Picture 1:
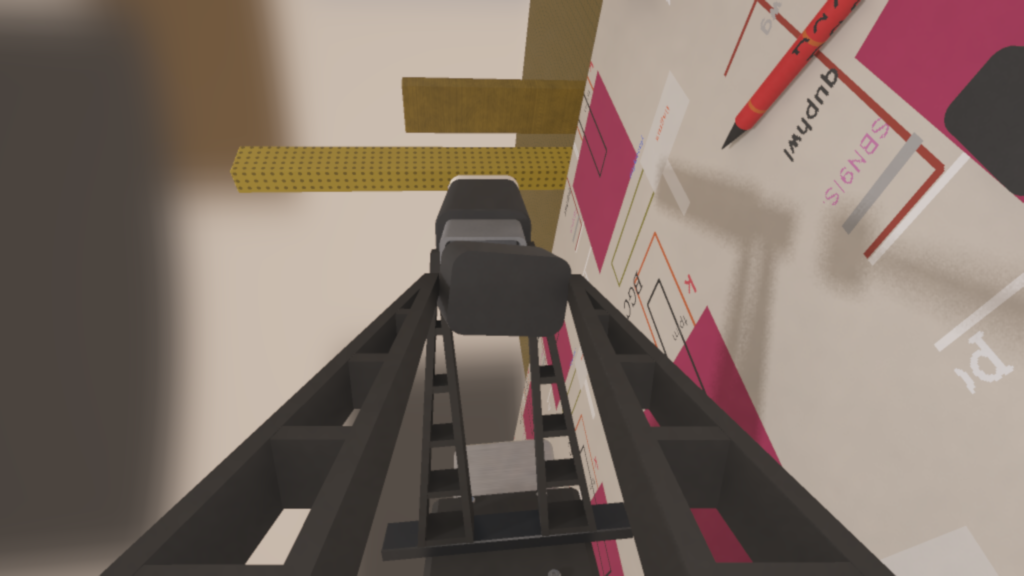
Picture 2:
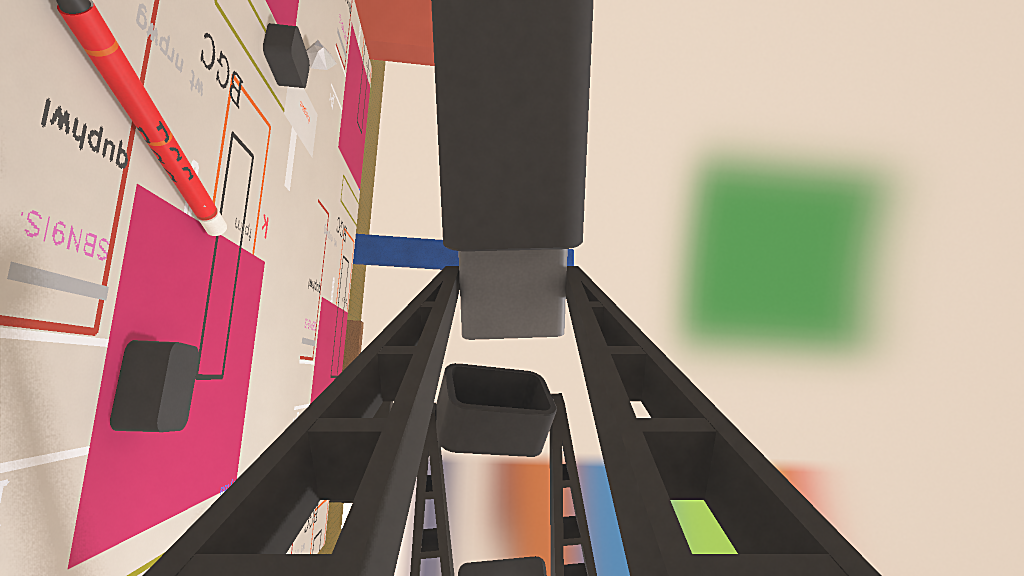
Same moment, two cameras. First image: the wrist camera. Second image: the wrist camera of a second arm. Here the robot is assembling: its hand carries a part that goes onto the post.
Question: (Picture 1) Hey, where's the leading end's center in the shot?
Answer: (494, 281)
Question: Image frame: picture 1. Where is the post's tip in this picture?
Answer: (483, 263)
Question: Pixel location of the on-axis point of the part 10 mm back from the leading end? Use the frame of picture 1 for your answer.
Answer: (504, 290)
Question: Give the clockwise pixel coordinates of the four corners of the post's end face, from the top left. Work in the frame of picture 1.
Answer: (439, 237), (526, 236), (525, 288), (441, 288)
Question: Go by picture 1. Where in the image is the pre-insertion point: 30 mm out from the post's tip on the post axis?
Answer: (483, 297)
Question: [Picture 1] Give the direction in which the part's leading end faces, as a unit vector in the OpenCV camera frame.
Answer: [-0.30, -0.25, 0.92]
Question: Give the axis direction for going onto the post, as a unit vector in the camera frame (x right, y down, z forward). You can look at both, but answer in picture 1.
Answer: [-0.05, -0.35, 0.94]
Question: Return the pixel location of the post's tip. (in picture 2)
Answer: (511, 325)
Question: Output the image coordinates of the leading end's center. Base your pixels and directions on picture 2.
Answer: (500, 387)
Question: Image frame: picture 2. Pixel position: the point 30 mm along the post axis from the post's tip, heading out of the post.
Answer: (512, 417)
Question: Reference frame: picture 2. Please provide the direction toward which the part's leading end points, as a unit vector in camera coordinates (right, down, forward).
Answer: [0.25, -0.89, -0.38]
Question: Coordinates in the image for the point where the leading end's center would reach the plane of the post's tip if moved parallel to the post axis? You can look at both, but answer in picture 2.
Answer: (499, 324)
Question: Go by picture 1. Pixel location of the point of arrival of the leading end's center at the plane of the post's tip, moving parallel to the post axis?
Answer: (493, 260)
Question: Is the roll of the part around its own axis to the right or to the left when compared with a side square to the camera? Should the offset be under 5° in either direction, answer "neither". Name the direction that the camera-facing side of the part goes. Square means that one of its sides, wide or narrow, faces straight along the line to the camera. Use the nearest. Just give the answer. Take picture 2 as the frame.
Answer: right
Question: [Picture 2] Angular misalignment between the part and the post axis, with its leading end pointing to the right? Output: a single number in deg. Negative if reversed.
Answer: 15
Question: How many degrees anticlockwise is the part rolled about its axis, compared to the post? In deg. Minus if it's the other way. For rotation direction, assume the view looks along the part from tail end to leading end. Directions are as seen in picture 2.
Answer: -8
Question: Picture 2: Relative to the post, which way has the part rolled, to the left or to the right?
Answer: right
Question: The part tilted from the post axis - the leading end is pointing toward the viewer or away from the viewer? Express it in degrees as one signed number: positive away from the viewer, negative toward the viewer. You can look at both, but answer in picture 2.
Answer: -4
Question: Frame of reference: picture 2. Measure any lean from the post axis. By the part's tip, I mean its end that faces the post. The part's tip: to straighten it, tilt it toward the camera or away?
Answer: Away, by 4°.
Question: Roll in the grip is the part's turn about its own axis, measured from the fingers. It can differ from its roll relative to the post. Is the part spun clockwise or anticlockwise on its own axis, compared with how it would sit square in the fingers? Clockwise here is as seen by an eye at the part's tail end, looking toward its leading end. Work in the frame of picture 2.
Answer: clockwise
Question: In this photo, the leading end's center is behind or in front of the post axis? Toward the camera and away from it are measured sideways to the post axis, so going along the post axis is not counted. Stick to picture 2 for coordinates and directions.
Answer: behind
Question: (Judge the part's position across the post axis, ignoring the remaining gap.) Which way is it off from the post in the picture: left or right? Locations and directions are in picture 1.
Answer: Right
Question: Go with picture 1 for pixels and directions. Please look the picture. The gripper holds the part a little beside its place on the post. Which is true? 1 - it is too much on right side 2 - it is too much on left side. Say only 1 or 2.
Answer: 1
